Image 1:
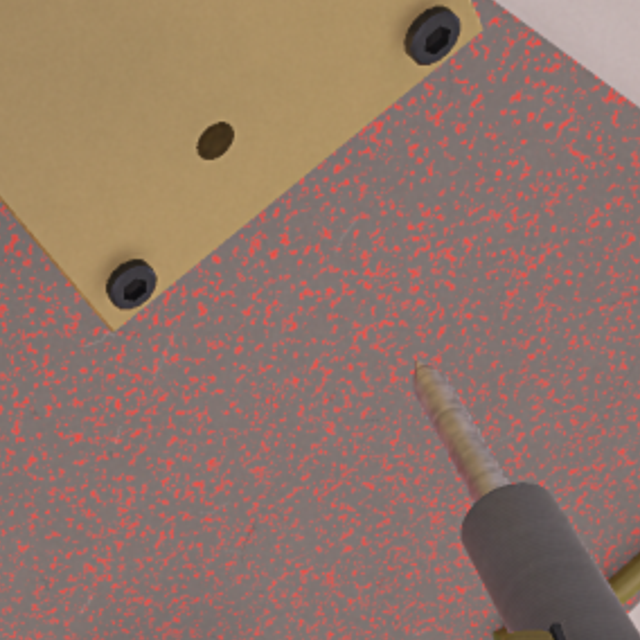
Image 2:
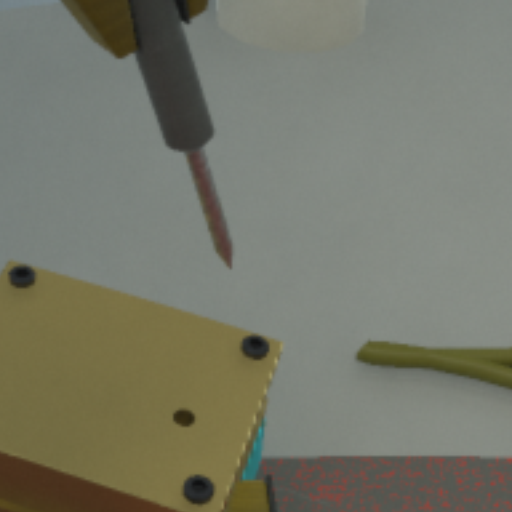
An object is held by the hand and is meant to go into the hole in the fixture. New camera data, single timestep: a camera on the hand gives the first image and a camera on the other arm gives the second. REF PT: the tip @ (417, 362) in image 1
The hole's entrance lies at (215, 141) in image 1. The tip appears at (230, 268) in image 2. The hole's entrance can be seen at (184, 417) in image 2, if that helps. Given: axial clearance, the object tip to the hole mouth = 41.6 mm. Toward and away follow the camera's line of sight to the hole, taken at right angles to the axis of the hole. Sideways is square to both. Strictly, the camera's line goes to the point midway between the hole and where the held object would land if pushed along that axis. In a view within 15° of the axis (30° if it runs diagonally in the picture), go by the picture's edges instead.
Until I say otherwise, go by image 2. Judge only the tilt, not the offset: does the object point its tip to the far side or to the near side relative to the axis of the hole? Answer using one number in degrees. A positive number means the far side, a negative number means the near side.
5
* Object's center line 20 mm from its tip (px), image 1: (475, 463)
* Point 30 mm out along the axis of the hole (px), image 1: (341, 287)
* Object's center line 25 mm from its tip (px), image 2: (197, 159)
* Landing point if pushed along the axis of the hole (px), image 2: (200, 418)
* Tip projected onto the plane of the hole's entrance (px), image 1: (234, 151)

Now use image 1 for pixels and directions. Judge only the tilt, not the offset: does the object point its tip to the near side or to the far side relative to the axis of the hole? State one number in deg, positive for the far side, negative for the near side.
20

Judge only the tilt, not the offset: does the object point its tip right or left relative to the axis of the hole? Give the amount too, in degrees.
Right, 6 degrees

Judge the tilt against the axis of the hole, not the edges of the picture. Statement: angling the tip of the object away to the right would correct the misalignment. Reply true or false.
false
